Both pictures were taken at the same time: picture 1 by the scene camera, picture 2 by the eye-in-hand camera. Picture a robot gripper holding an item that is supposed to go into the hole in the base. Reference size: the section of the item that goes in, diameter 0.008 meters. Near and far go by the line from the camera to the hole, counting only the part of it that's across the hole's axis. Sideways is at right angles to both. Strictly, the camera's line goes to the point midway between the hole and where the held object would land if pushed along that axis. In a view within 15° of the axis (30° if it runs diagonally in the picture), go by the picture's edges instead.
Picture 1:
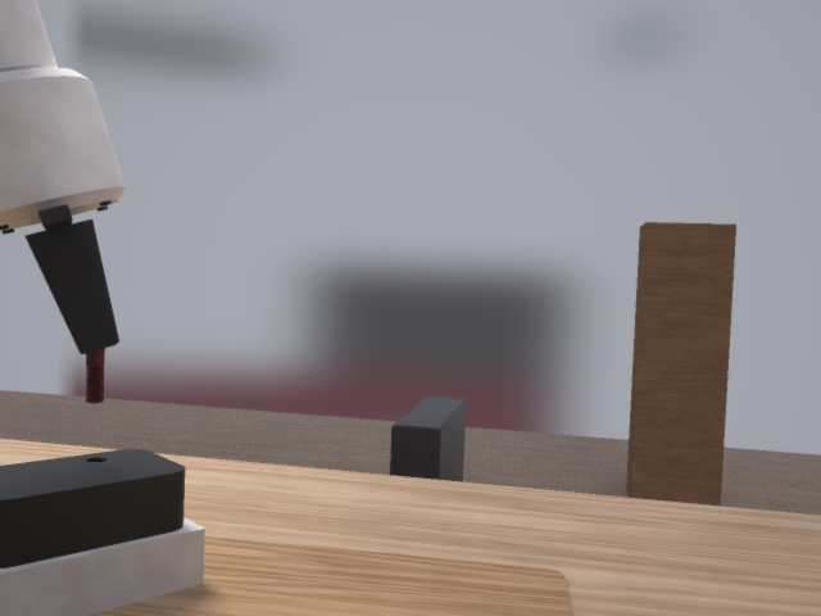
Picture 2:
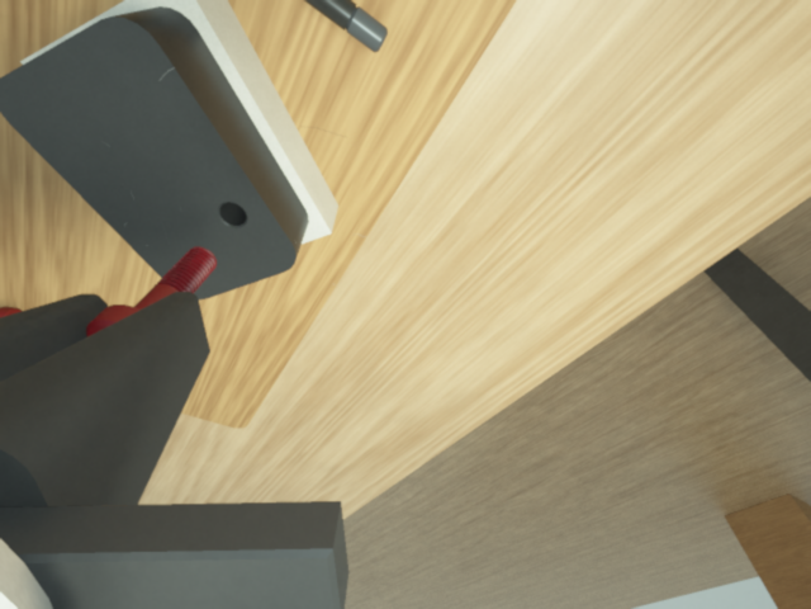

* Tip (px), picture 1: [94, 401]
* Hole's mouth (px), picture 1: [96, 459]
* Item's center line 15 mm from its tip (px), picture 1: [95, 369]
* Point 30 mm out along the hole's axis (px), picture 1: [98, 394]
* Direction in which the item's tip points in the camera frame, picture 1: [-0.09, 0.98, 0.17]
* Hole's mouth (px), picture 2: [232, 215]
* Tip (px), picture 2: [203, 258]
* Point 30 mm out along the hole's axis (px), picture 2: [197, 268]
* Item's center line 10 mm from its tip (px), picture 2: [183, 279]
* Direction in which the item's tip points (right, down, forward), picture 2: [0.13, -0.64, 0.76]
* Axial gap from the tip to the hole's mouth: 26.8 mm
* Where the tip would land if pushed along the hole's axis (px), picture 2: [233, 211]
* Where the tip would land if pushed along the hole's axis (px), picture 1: [93, 459]

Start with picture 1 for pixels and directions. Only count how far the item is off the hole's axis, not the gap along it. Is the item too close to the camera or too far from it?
Too far

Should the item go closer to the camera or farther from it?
Closer

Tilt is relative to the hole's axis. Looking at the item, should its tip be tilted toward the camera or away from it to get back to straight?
toward

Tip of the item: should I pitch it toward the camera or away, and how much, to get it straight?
Toward, 8°

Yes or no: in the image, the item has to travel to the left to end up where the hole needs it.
No

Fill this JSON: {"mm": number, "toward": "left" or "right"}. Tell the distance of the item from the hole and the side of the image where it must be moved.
{"mm": 1.3, "toward": "right"}
